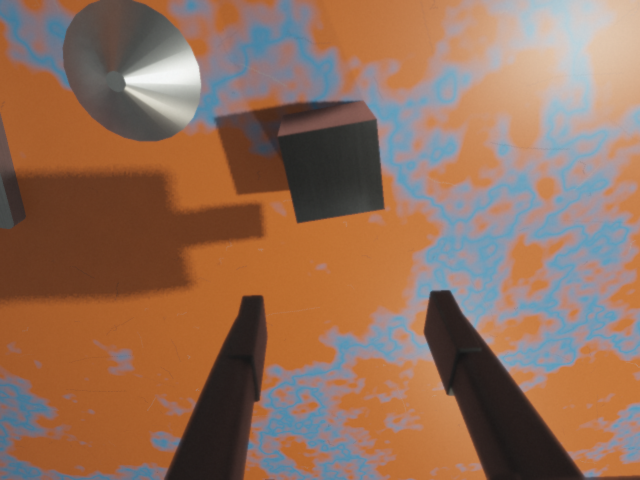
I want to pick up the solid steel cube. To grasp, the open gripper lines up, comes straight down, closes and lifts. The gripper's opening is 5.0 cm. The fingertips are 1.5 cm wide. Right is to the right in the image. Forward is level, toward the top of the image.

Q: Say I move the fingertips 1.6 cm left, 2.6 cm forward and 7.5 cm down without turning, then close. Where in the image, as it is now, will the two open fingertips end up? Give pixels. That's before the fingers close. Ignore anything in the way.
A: (242, 159) and (354, 157)

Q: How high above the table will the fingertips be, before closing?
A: 0.3 cm

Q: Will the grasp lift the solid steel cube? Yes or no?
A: No
